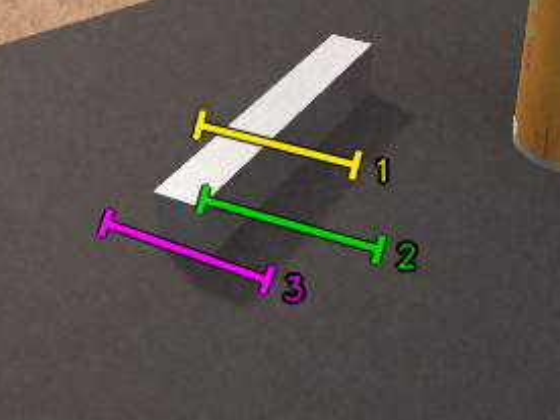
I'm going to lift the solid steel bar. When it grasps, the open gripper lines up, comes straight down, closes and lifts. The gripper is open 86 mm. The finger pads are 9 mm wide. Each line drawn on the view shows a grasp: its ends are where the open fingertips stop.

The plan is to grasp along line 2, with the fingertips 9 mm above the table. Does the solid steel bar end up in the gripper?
No.
